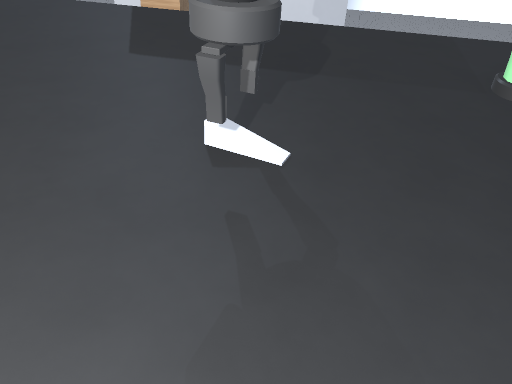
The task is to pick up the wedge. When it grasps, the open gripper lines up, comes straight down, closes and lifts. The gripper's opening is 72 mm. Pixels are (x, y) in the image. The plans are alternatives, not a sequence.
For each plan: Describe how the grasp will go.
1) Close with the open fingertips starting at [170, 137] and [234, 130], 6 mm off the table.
A finger catches its edge, and pushes it aside.
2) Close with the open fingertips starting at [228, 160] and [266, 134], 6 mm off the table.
It's held firmly, and lifts cleanly.
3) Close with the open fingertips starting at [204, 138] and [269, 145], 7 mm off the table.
A finger hits the wedge on the way in.
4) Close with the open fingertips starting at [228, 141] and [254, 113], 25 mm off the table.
The fingers miss it, and close on air.
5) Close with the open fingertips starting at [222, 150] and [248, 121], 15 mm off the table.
It's held firmly, and lifts cleanly.
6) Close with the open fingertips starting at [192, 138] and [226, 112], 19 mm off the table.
It's held firmly, and lifts cleanly.
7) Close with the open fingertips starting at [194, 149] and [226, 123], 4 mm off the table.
It's held firmly, and lifts cleanly.
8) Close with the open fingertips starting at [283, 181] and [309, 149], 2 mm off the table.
The fingers miss it, and close on air.
